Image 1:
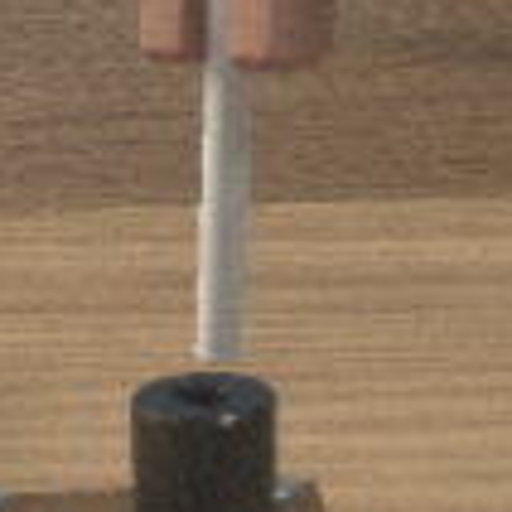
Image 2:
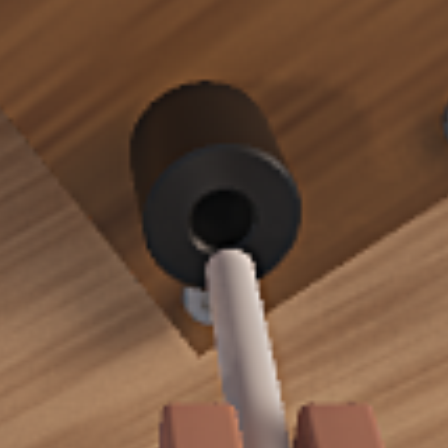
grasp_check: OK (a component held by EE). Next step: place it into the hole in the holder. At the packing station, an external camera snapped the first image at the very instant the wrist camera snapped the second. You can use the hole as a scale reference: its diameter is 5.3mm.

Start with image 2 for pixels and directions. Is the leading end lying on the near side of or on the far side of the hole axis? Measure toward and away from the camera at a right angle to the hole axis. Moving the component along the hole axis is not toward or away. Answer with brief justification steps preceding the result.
Image 2: leading end at (229,269), hole at (222,221)
Image 1: leading end at (218,358), hole at (203,394)
Let g be the gap along the axis, d the offset away from image 2's camera, and s the offset to the right in image 2
s ≈ -0.6 mm
In image 2 it looks 3.9 mm out along the axis: 0.43 g + 0.9 d + 0.01 s = 3.9
In image 1 it looks 3.3 mm out along the axis: 0.94 g + 0.32 d + 0.08 s = 3.3
Solving: g = 2.5 mm, d = 3.2 mm
=> far side
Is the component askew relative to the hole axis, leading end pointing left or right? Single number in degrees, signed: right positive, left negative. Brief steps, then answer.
Leading end at (229,269)
20 mm back along its center line: (250,390)
If it were straight, that would be at (265,390)
The difference has a component of 14.6 px left
At about 13.97 px/mm, that's 14.6 / 13.97 = 1.0 mm
Its back end leans asin(1.0 / 20) = 3° that way, so its leading end points right
=> 3
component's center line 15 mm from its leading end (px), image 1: (224,201)
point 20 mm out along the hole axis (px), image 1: (200,181)
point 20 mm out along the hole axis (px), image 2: (258,334)
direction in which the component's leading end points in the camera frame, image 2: [0.06, -0.51, 0.86]
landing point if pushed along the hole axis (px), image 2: (225,256)
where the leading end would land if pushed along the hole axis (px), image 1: (218,383)
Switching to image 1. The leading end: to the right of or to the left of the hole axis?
right
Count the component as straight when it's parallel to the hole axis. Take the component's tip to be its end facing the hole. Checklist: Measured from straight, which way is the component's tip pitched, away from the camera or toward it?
The tip is pitched 2° away from the camera.
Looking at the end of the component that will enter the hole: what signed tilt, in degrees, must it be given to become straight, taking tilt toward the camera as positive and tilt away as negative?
2°
